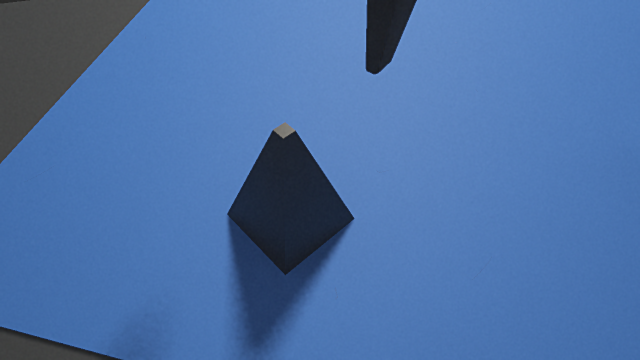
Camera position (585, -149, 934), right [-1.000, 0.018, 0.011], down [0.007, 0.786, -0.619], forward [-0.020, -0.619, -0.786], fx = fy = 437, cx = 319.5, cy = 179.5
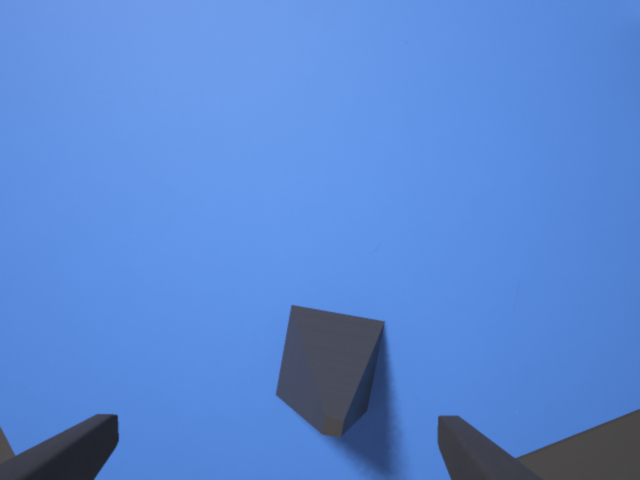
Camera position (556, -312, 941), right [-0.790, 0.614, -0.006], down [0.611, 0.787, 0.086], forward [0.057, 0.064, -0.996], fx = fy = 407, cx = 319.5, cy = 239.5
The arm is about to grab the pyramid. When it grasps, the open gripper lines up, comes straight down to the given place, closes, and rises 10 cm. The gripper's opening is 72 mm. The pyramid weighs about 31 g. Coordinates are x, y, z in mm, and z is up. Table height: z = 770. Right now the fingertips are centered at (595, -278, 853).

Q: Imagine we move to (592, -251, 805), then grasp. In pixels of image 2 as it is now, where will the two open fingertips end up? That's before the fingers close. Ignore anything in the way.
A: (245, 407) and (453, 408)

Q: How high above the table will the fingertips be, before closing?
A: 35 mm

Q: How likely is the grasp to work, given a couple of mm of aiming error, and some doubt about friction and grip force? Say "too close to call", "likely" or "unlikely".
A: likely

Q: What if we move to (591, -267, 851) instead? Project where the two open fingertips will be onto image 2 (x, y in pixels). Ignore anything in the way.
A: (167, 447) and (475, 449)

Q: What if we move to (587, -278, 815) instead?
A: (198, 347) and (424, 347)

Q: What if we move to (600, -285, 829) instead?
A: (131, 376) and (384, 376)
